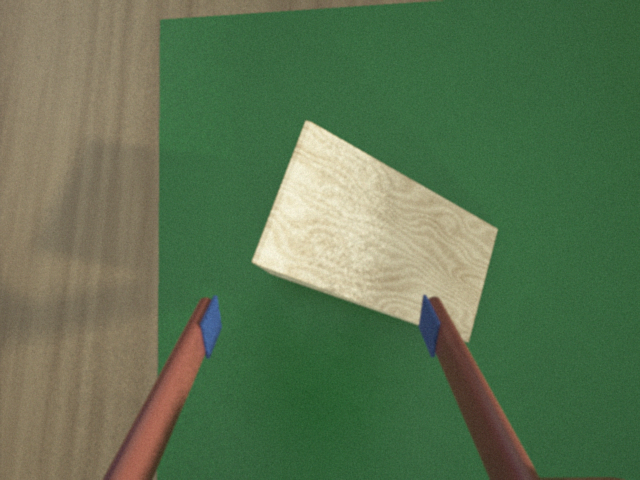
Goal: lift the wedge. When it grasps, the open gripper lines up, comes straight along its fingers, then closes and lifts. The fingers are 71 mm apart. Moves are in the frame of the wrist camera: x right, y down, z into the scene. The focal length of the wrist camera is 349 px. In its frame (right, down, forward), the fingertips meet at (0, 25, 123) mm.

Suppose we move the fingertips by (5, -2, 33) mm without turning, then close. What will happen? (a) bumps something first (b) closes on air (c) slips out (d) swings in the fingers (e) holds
a
